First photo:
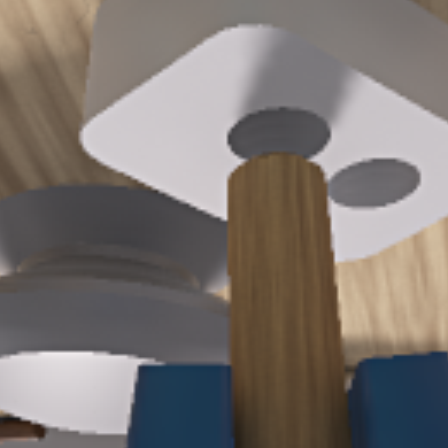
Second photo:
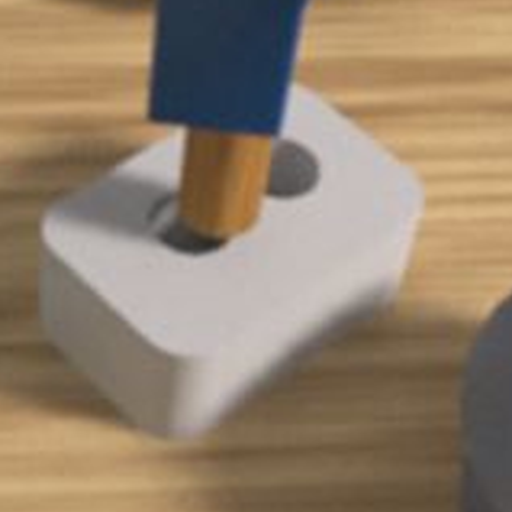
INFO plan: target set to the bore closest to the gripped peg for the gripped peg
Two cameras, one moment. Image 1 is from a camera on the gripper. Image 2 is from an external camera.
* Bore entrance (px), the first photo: (279, 137)
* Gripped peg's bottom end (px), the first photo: (275, 171)
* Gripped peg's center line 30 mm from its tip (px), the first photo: (288, 386)
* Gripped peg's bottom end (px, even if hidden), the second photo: (217, 214)
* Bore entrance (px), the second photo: (192, 222)
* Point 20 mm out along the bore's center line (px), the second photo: (205, 124)
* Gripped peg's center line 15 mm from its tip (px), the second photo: (228, 140)
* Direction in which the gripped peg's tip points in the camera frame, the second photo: [-0.06, 0.62, 0.78]
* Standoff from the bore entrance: 2.9 mm
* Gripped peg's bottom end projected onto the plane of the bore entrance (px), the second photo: (215, 227)
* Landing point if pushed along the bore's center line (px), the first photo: (274, 153)

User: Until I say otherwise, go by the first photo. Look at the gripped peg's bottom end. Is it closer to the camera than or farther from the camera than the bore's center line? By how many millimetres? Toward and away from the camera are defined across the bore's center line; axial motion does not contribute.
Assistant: Farther, 3.5 mm

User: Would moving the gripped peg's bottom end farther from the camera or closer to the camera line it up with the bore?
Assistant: Closer

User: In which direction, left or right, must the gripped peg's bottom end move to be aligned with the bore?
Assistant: Right

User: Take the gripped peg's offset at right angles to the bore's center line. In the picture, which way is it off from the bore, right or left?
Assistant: left
